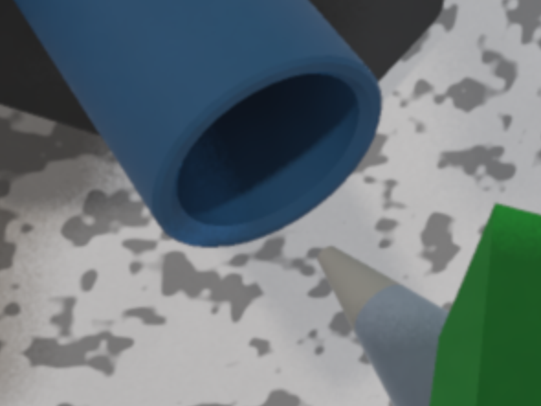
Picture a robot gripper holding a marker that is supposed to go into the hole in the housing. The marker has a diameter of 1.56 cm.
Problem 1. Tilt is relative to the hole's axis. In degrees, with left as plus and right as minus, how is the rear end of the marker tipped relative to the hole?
-6°
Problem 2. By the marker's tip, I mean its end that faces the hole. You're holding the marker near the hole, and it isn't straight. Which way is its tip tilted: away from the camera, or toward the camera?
away
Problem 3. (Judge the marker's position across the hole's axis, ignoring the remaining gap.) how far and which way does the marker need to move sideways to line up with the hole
1.4 mm right
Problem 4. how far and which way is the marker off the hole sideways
1.4 mm left
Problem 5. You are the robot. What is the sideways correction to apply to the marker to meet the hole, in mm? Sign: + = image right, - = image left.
+1.4 mm
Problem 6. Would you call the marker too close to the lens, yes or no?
Yes
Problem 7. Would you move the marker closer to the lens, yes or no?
No
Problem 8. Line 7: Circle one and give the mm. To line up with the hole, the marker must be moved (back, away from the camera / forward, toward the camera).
Back, away from the camera, 4.2 mm
